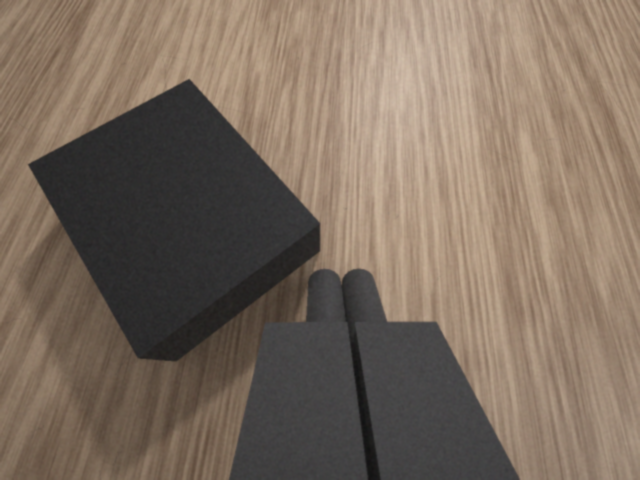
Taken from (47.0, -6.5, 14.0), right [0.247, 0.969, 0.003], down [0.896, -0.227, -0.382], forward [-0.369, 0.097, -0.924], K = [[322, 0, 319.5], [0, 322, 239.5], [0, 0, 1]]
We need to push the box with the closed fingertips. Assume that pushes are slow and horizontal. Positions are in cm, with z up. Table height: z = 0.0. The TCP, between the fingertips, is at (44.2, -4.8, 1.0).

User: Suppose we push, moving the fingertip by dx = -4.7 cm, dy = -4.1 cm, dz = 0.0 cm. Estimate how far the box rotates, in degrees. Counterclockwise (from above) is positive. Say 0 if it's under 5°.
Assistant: 10
